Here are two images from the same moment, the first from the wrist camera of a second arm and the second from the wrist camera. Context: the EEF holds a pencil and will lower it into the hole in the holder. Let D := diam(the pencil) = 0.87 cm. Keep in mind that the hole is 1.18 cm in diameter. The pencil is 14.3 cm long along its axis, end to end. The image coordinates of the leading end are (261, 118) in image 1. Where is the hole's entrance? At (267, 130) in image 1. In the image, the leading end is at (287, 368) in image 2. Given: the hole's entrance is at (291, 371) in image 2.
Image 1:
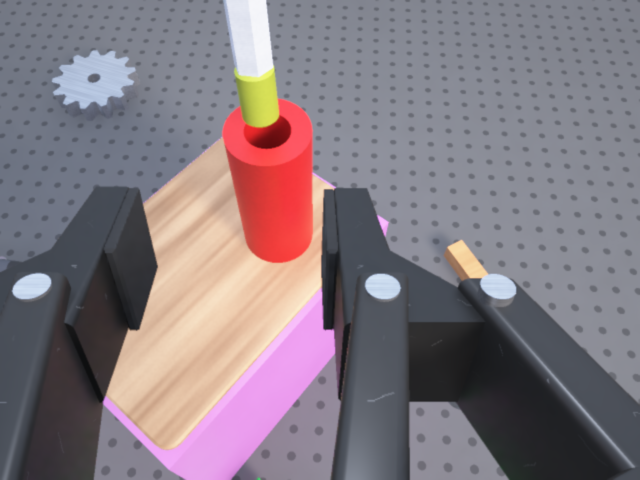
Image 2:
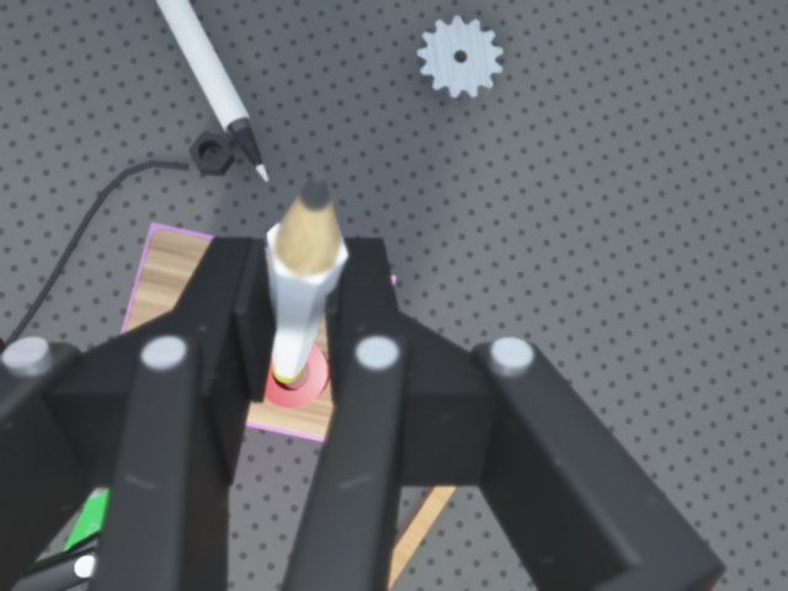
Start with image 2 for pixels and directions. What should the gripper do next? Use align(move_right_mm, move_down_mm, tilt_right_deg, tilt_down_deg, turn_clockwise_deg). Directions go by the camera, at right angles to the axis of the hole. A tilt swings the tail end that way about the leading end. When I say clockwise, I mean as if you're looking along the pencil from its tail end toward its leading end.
align(0.8, 0.9, -6, 5, 0)
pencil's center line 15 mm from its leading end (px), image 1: (253, 62)
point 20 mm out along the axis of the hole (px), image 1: (260, 66)
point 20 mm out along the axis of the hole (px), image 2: (285, 371)
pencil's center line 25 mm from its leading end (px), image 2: (289, 358)
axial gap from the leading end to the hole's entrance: 0.46 cm
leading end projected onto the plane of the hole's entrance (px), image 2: (288, 368)
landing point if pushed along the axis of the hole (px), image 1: (262, 131)
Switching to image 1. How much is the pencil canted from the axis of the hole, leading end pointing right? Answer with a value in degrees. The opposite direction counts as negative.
1
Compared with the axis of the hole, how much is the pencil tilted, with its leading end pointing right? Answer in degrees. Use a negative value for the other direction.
1
